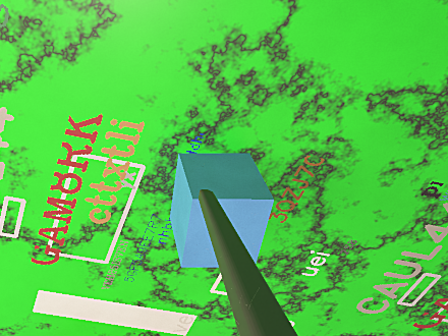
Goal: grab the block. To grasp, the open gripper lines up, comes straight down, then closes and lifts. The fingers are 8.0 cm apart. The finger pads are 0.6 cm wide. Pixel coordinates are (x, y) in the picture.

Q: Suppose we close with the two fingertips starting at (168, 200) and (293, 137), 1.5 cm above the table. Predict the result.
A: It slips out as the fingers close.
